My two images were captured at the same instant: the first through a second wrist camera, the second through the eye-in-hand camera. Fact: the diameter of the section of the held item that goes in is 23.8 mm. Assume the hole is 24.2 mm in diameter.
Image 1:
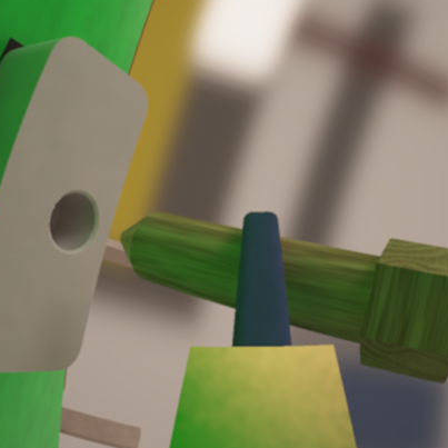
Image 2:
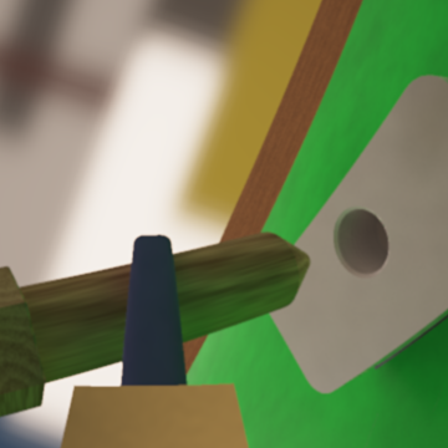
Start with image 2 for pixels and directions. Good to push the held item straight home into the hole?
Yes. It's lined up and straight, so guide it straight in.
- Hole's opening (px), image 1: [75, 222]
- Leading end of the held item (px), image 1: [125, 237]
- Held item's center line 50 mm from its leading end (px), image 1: [246, 270]
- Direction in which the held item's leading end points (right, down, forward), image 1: [-0.88, -0.15, 0.44]
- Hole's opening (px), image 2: [360, 242]
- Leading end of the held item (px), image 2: [304, 260]
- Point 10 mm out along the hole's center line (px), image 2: [343, 248]
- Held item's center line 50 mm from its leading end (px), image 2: [169, 300]
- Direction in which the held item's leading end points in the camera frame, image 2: [0.89, -0.17, 0.43]
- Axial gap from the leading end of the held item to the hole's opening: 30 mm
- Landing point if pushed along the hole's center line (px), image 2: [360, 242]
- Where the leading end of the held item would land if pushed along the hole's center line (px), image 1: [75, 222]
